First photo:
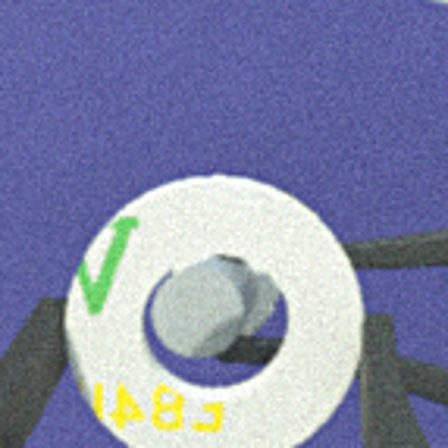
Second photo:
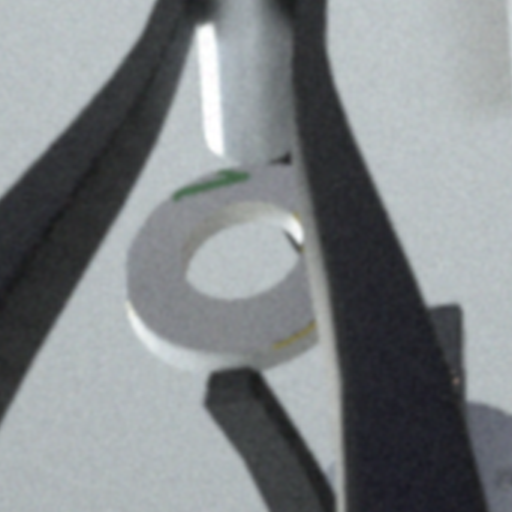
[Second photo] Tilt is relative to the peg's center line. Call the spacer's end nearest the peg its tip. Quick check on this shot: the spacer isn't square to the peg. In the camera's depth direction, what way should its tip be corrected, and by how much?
Toward the camera, 8.2°

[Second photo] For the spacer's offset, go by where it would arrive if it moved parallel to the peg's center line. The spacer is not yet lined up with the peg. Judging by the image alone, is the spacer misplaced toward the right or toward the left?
Toward the left

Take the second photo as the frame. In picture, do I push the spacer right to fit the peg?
Yes

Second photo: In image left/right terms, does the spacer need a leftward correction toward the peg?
No

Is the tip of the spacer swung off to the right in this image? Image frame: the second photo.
No.

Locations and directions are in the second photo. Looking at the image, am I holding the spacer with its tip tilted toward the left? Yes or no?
Yes

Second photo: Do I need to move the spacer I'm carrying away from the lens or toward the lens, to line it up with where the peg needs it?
I need to move it away from the lens.

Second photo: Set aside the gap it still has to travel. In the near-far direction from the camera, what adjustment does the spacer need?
Move it farther from the camera.
